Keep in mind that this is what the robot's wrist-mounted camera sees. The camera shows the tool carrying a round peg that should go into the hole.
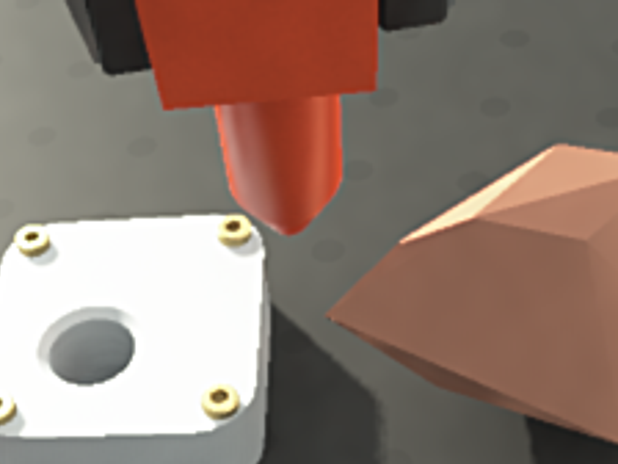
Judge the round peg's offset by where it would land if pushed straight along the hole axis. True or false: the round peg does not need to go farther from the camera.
False
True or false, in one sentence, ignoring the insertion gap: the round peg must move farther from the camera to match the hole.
True, it must move farther from the camera.
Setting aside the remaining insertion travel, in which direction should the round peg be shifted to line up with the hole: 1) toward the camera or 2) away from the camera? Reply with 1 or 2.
2
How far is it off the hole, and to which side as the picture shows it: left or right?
35 mm to the right
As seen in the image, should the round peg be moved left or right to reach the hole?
Left
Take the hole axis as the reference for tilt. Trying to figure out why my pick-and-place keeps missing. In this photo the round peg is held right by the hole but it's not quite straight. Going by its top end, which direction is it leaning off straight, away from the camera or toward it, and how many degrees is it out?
Toward the camera, 12.0°
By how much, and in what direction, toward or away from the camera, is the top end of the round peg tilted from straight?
12.0° toward the camera
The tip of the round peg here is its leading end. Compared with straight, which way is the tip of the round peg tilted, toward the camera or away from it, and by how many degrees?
Away from the camera, 12.0°
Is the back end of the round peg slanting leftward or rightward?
It slants leftward.
